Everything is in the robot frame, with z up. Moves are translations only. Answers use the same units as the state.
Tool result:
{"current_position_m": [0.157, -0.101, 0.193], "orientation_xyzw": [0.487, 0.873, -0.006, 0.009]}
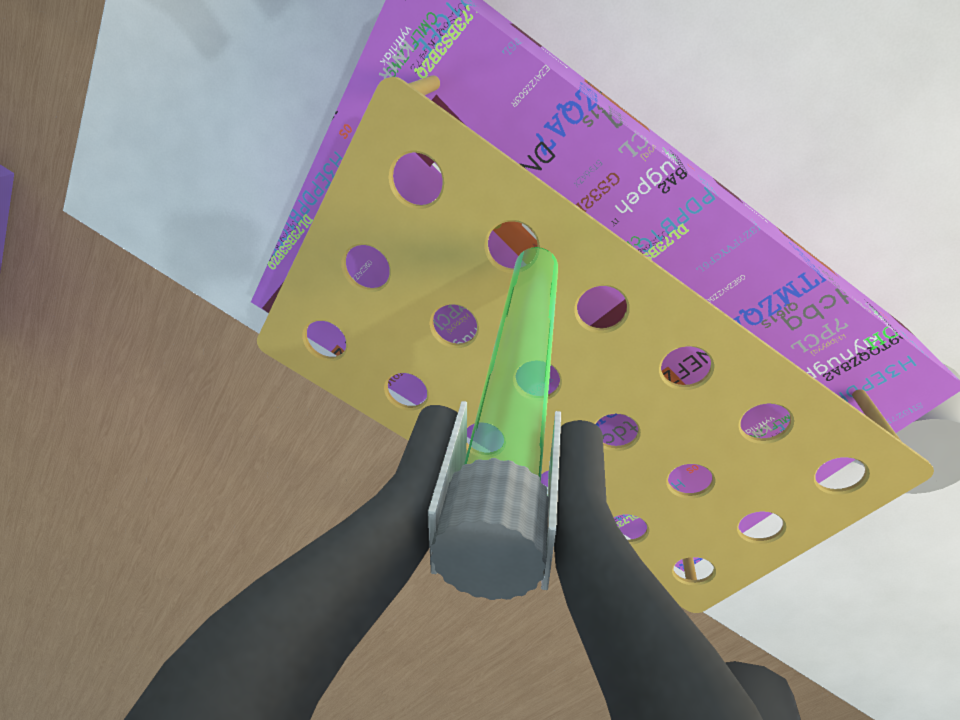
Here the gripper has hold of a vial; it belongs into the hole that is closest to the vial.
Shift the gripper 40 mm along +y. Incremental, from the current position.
[0.000, 0.040, 0.000]

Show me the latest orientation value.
[0.487, 0.873, -0.006, 0.009]
